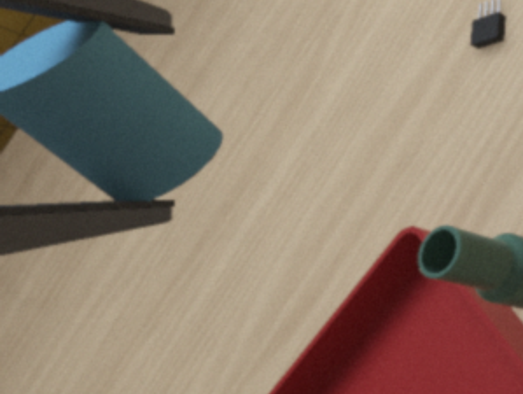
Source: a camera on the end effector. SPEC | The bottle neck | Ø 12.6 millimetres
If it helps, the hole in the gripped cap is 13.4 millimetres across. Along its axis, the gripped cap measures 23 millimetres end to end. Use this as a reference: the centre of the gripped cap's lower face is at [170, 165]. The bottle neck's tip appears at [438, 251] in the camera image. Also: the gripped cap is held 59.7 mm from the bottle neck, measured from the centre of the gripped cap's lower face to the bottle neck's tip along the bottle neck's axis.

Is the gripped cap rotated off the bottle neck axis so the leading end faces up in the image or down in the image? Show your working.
Leading end at [170, 165]
20 mm back along its center line: [59, 71]
If it were straight, that would be at [16, 122]
The difference has a component of 62.5 px up in the image
At about 7.2 px/mm, that's 62.5 / 7.2 = 8.7 mm
Its back end leans asin(8.7 / 20) = 26° that way, so its leading end points down in the image
=> Down
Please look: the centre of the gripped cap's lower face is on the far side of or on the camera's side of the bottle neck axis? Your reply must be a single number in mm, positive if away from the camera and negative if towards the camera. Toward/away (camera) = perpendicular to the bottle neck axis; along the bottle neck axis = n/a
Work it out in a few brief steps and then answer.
Leading end at [170, 165], bottle neck at [438, 251]
Gap along the axis ≈ 59.7 mm
Pushed straight on, it lands at [456, 244]
Its miss has a component of 14.5 px towards the camera
Scale that way ≈ 3.15 px/mm
Offset = 14.5 / 3.15 = 4.6 mm
=> -4.6
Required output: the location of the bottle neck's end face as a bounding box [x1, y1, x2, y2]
[417, 224, 460, 278]
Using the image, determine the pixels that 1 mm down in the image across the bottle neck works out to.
4.5
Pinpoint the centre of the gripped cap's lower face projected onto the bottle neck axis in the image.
[148, 175]
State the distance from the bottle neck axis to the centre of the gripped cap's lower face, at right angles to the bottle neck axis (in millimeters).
5.3
